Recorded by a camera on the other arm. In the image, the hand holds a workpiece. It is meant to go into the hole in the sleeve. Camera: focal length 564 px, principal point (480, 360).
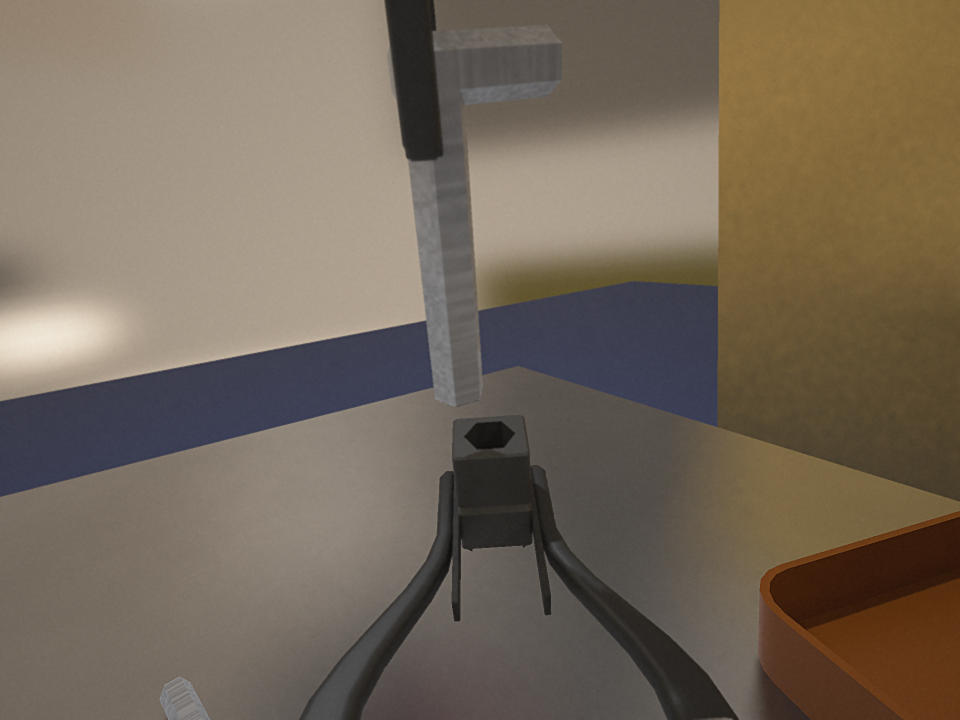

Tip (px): (459, 394)
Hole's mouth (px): (489, 434)
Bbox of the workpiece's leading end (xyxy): [439, 383, 479, 406]
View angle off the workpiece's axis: 57.9°
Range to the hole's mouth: 10.4 cm
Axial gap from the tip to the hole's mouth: 11 mm
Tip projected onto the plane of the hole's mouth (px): (464, 447)
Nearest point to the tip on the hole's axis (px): (485, 382)
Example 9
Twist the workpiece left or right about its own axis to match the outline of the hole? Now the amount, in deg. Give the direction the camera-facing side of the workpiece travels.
Left, 23.3°
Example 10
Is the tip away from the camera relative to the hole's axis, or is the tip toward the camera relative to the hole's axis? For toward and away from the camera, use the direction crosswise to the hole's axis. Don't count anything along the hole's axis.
Toward
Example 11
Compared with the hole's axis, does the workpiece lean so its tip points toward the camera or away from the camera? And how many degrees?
Toward, 0.1°
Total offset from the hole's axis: 6 mm
